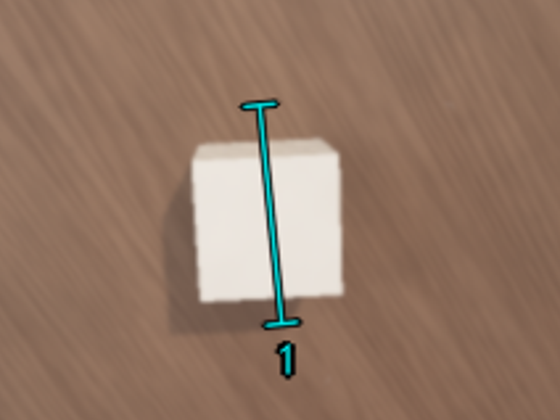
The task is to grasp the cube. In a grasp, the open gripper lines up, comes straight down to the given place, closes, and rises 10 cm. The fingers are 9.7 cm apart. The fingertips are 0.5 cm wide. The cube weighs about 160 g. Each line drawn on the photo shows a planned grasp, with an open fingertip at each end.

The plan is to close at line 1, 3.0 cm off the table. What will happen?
It's held firmly, and lifts cleanly.
